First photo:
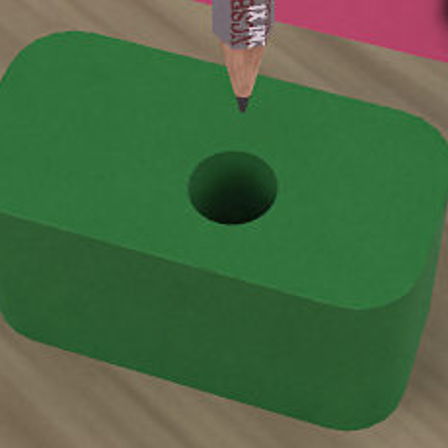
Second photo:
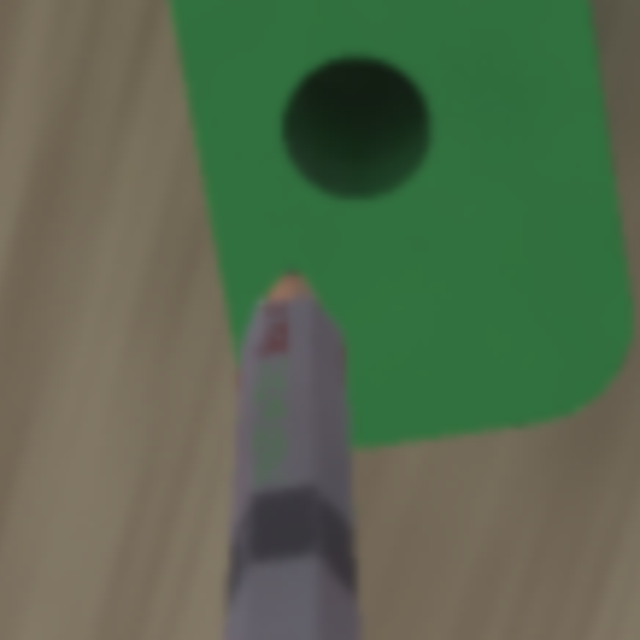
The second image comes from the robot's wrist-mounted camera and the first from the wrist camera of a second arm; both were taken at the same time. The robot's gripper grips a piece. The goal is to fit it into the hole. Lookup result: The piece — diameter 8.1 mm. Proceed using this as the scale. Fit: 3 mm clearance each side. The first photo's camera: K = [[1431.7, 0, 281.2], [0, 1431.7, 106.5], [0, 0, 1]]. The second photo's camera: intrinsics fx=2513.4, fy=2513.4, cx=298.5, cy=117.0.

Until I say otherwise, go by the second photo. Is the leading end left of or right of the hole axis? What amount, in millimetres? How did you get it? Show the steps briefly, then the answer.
Leading end at [292, 272], hole at [357, 128]
Gap along the axis ≈ 27.4 mm
Pushed straight in, it lands at [305, 177]
Its miss has a component of 45.8 px left
Scale that way ≈ 10.75 px/mm
Offset = 45.8 / 10.75 = 4.3 mm
So: left, 4.3 mm
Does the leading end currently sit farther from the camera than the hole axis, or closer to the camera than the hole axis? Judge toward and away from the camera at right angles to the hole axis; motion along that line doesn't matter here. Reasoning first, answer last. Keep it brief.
The second photo: leading end at [292, 272], hole at [357, 128]
The first photo: leading end at [242, 110], hole at [232, 187]
Let g be the gap along the axis, d the offset away from the second photo's camera, and s the offset to the right in the second photo
s ≈ -4.3 mm
In the second photo it looks 12.3 mm out along the axis: 0.27 g + 0.96 d + 0.03 s = 12.3
In the first photo it looks 10.4 mm out along the axis: 0.57 g - 0.48 d + 0.66 s = 10.4
Solving: g = 27.6 mm, d = 5.2 mm
So: farther
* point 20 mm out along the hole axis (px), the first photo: [229, 107]
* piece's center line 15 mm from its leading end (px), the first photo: [243, 35]
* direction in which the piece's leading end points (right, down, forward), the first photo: [-0.03, 0.65, 0.76]
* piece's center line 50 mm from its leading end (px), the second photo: [291, 527]
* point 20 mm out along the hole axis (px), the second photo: [352, 191]
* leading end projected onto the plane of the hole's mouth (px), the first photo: [245, 222]
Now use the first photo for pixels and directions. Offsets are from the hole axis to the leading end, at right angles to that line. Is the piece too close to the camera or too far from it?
Too close
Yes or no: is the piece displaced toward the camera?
Yes
